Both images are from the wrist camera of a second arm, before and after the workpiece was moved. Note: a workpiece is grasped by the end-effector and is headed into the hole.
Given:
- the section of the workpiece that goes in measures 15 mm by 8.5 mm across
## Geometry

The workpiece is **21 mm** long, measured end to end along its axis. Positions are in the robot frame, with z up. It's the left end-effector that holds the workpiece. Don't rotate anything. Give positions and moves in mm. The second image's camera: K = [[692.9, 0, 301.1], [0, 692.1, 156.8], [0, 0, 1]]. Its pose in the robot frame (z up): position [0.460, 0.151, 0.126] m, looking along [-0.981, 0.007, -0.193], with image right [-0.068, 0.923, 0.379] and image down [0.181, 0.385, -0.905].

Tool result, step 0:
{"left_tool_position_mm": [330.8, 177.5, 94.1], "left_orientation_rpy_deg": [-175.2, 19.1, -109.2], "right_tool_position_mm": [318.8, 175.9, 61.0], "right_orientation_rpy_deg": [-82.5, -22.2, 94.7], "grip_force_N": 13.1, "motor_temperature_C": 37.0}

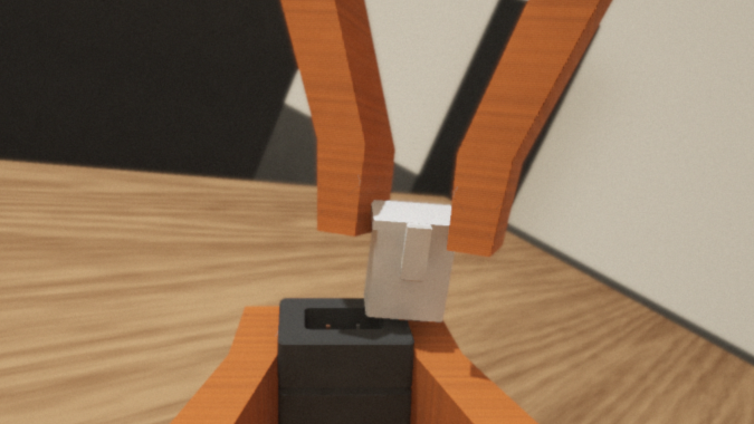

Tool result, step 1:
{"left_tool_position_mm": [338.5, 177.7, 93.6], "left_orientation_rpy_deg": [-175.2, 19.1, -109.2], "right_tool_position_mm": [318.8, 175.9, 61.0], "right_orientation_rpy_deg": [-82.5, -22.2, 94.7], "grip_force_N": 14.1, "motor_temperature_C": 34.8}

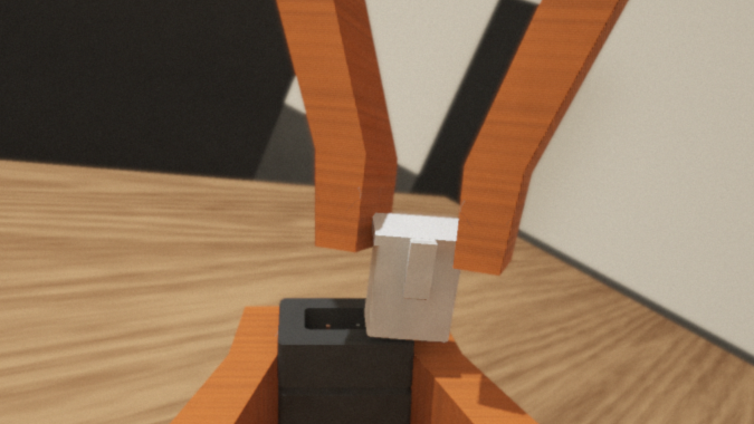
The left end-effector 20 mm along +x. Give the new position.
[358.5, 177.7, 93.6]
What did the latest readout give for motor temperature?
34.8 C
